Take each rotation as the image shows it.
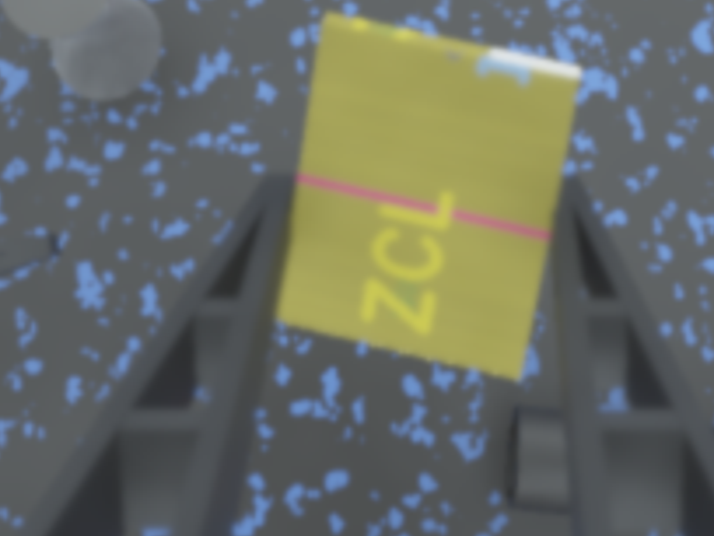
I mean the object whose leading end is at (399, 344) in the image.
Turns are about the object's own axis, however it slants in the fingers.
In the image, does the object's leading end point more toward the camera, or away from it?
Away

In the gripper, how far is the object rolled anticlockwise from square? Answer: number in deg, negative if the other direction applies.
-8
